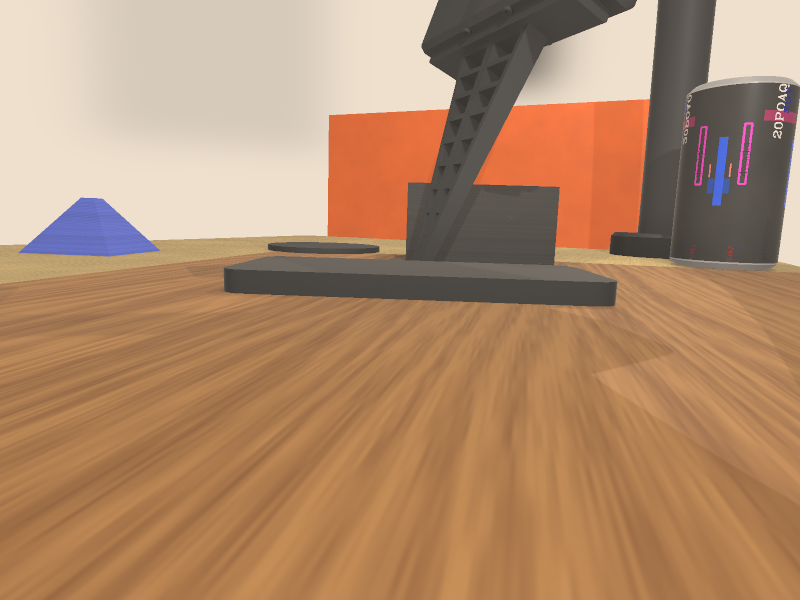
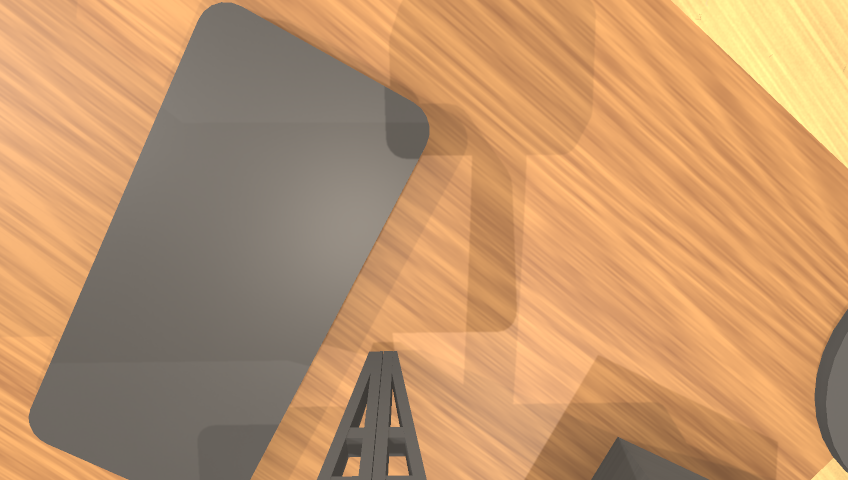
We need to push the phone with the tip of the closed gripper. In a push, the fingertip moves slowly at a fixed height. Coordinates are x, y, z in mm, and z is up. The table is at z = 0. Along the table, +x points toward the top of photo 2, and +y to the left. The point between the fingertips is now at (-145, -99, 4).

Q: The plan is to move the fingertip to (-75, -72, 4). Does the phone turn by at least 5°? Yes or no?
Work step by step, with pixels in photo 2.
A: The push goes from (383, 359) to (283, 116).
In photo 2, it goes mostly up.
The center of mass is at (226, 279).
The push's line passes right of the center of mass.
Pushing up, right of the center of mass, turns it counterclockwise.
Answer: Yes
